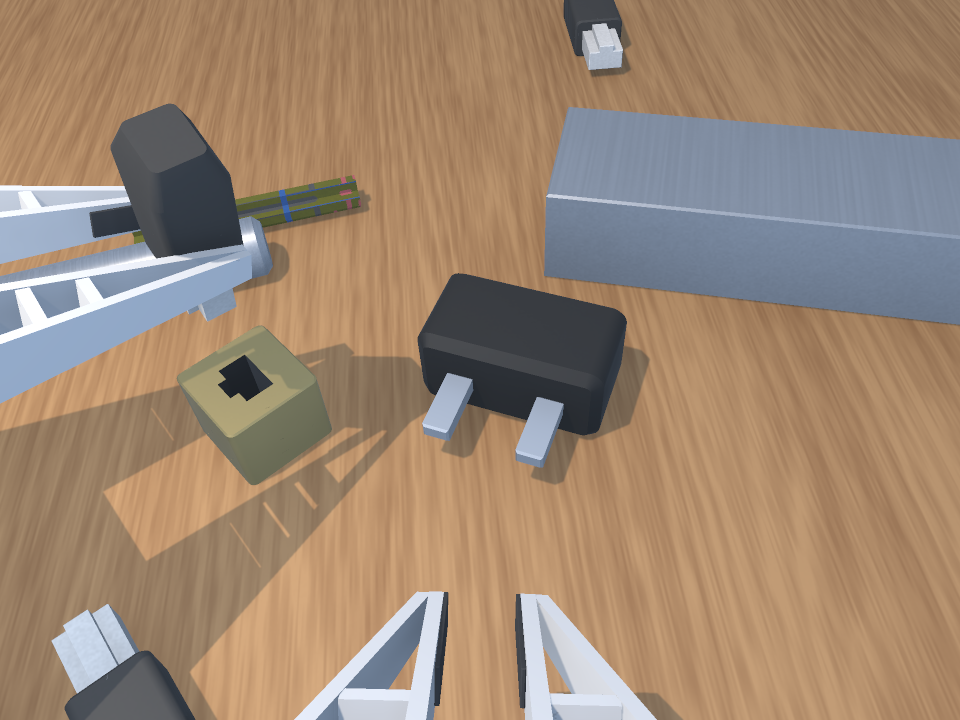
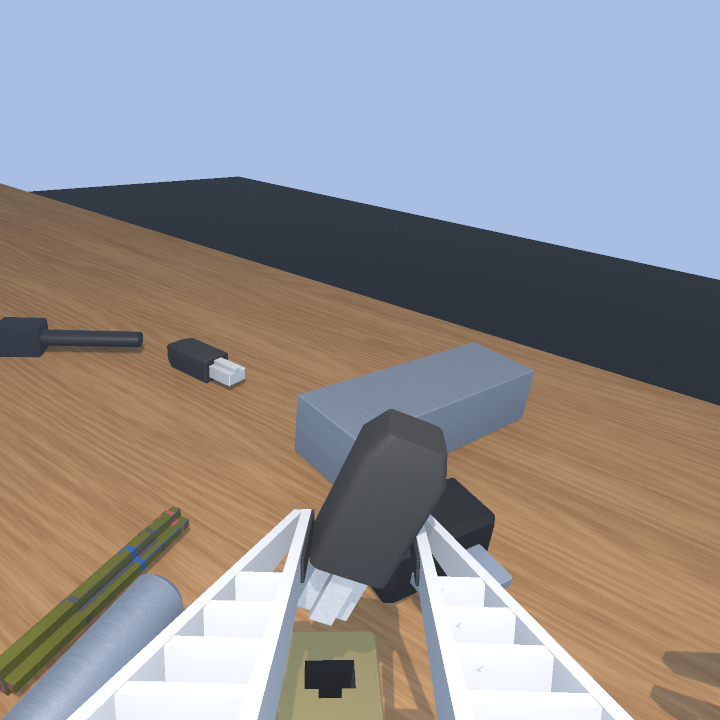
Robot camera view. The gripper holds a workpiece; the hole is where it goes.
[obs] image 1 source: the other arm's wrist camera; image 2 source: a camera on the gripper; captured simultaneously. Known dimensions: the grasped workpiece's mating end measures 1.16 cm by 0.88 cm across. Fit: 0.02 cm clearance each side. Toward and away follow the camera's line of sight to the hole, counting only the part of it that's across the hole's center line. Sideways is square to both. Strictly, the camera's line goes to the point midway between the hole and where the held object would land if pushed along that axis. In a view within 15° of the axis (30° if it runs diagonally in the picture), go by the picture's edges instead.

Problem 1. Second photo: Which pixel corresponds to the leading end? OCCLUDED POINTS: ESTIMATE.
(321, 601)
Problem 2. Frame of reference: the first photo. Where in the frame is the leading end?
(208, 293)
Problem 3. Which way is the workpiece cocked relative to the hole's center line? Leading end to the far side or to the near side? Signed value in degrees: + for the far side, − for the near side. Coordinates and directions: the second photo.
-0.8
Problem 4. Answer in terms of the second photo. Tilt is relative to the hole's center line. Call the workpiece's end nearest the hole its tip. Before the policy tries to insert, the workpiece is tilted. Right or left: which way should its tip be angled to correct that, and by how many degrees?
Right, 17.5 degrees
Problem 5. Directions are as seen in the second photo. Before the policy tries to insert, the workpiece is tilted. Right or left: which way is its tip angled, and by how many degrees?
Left, 17.5 degrees
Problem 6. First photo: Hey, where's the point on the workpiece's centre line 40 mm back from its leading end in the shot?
(172, 170)
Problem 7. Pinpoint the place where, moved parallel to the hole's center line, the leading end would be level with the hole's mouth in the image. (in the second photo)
(315, 672)
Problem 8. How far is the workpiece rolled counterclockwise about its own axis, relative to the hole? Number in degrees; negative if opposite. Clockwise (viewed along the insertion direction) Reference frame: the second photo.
-5.1
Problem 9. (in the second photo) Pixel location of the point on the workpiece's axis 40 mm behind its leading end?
(398, 464)
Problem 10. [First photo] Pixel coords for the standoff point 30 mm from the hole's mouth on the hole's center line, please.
(206, 283)
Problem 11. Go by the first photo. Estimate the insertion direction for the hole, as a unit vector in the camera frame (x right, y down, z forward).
[0.04, 0.64, 0.77]
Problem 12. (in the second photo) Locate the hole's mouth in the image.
(329, 674)
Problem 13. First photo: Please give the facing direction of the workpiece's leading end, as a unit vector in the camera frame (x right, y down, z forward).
[-0.15, 0.43, 0.89]
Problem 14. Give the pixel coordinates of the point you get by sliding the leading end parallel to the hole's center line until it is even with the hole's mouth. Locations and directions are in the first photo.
(239, 367)
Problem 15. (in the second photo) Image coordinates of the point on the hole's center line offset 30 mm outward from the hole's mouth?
(340, 584)
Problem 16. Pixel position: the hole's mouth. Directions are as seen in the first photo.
(245, 377)
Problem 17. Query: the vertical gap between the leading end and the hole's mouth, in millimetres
24.1 mm
